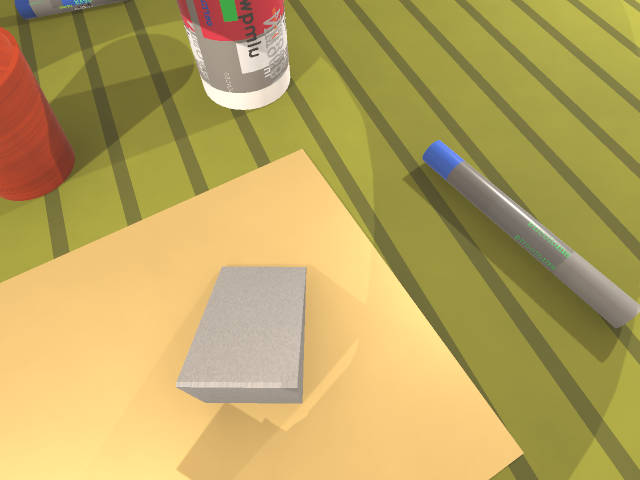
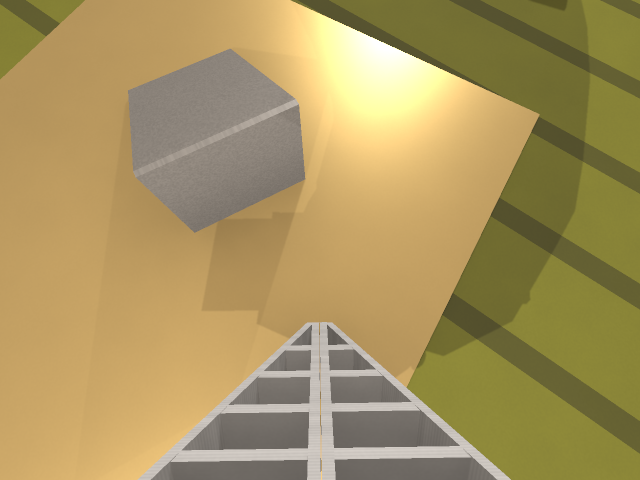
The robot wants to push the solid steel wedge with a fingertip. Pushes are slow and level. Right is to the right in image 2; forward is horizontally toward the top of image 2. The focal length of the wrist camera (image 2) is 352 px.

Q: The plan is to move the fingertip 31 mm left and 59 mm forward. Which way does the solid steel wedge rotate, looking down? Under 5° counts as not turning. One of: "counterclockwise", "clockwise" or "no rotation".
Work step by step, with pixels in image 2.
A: The push goes from (319, 340) to (237, 178).
In image 2, it goes mostly up.
The center of mass is at (214, 132). Projected to the push's height, it's at (220, 145).
The push's line passes through the center of mass.
Pushing up, through the center of mass, slides it with almost no turn.
Answer: no rotation

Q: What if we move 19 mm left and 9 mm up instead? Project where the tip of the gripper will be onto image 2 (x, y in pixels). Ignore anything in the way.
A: (255, 338)

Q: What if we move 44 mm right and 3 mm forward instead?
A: (454, 330)

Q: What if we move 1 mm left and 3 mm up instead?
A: (315, 341)

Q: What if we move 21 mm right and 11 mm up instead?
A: (391, 339)

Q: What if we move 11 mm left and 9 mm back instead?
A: (284, 369)
